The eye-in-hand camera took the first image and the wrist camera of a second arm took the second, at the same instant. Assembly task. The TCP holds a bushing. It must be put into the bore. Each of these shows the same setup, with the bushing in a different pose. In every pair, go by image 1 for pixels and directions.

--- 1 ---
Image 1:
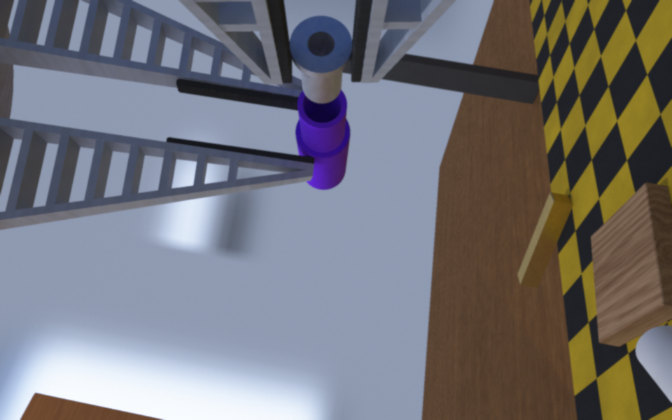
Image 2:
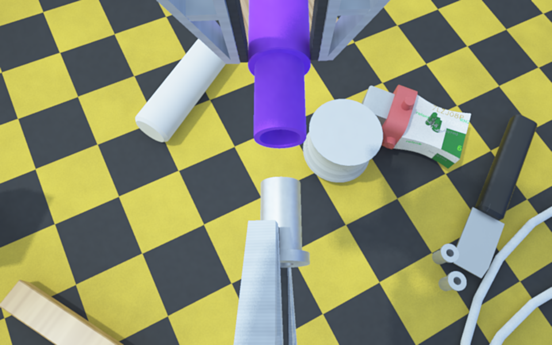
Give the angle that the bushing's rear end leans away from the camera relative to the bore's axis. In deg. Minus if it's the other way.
0

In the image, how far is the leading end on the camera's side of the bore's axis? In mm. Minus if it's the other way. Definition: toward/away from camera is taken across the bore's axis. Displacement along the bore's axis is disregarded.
0.0
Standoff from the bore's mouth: 10.0 mm

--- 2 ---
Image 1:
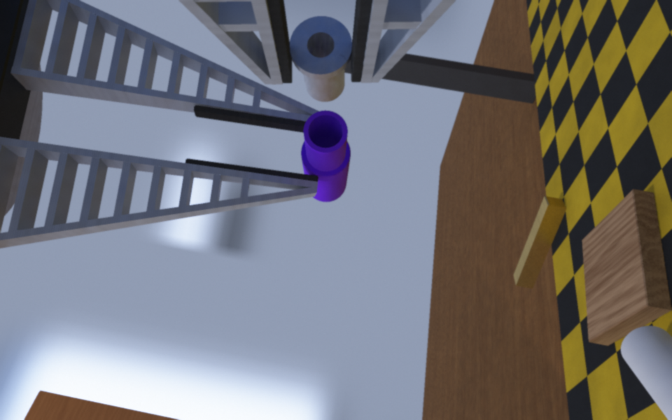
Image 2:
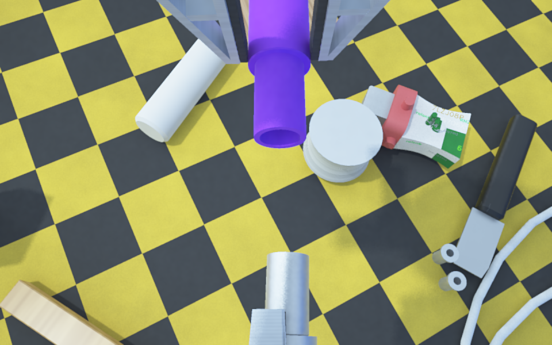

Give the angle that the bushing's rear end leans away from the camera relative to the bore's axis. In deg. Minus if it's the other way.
-2

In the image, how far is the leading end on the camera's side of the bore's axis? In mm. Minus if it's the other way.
-1.3
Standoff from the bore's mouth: 24.6 mm

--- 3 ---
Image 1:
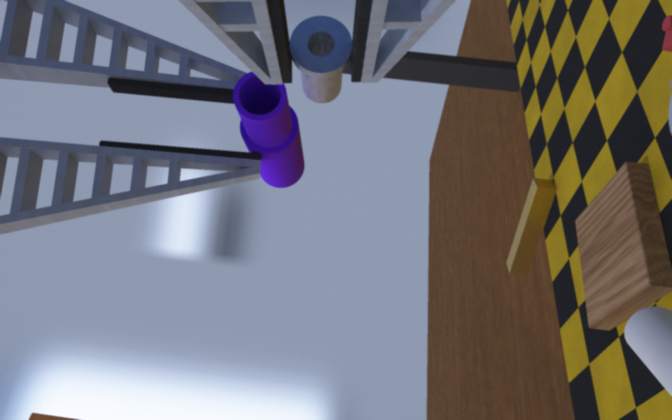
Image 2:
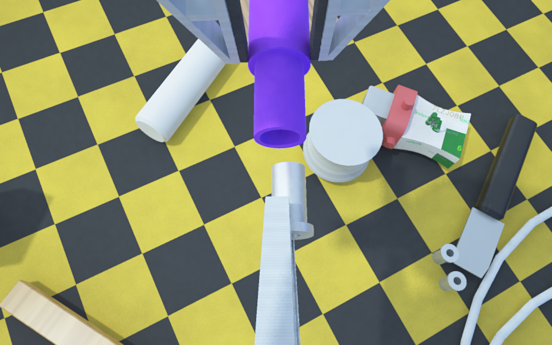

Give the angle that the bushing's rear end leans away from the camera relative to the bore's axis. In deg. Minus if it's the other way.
0
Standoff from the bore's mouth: 2.0 mm
